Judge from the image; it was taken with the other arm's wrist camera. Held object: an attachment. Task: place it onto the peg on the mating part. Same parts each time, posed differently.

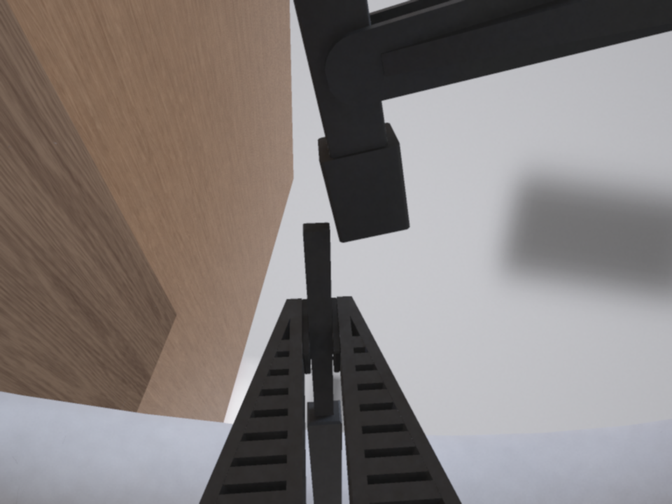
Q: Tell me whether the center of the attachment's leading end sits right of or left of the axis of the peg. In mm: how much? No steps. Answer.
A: 11.0 mm right
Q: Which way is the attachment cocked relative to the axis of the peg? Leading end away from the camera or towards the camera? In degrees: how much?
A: 1° away
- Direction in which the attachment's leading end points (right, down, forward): [0.21, 0.78, 0.58]
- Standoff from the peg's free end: 1.5 mm

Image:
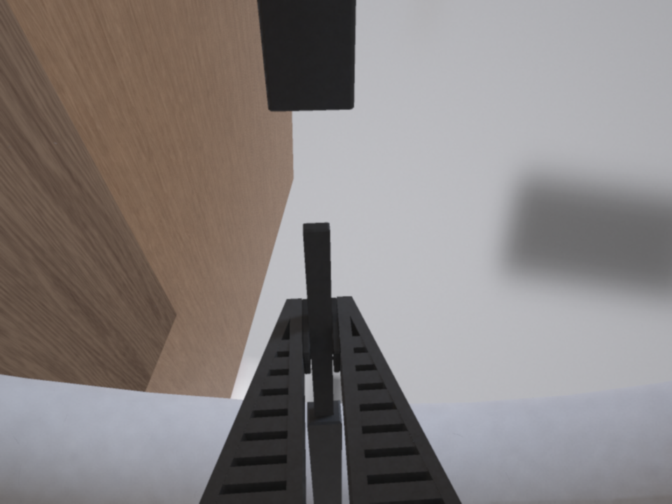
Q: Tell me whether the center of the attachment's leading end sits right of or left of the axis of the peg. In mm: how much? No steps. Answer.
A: 0.0 mm
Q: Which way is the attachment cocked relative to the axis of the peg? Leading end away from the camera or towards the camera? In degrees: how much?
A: 0°
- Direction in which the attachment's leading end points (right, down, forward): [0.01, 0.81, 0.58]
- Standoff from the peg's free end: 24.5 mm

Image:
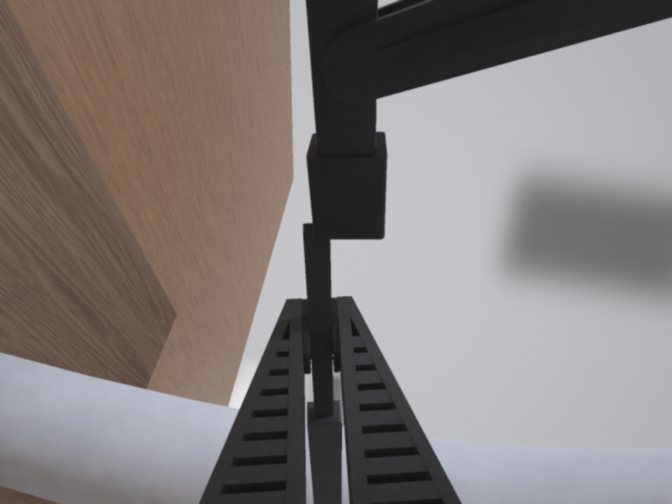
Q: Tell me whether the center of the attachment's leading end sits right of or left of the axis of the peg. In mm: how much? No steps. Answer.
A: 6.8 mm right
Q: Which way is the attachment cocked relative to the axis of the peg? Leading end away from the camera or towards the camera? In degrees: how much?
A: 1° away
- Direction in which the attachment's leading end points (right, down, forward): [0.05, 0.80, 0.60]
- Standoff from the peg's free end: 0.5 mm

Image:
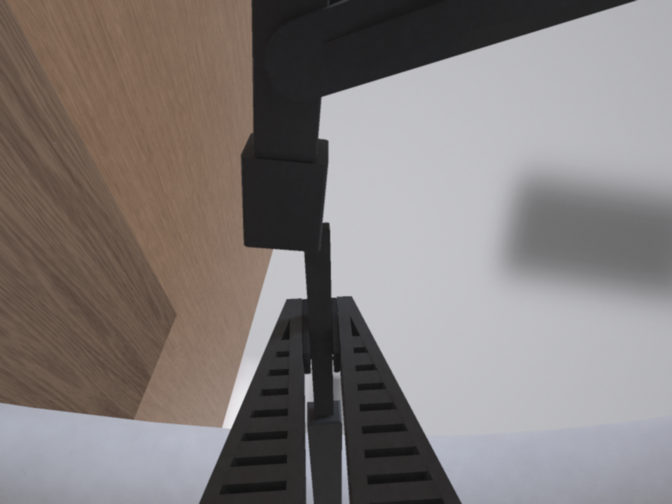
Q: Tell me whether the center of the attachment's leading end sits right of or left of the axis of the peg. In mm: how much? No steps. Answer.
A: 6.3 mm left
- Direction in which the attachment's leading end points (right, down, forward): [-0.10, 0.81, 0.57]
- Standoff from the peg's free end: 1.9 mm

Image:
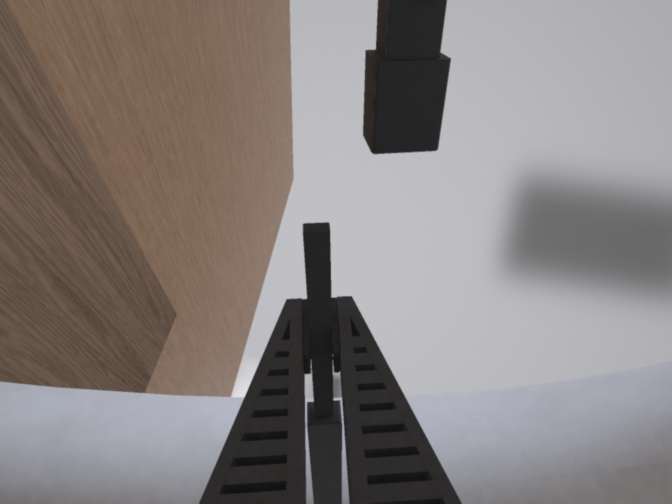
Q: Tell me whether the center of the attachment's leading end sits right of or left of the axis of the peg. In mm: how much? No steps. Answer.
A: 16.5 mm right
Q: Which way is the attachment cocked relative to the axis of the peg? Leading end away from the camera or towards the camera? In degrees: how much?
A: 0°
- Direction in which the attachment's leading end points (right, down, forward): [0.01, 0.81, 0.58]
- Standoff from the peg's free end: 12.6 mm
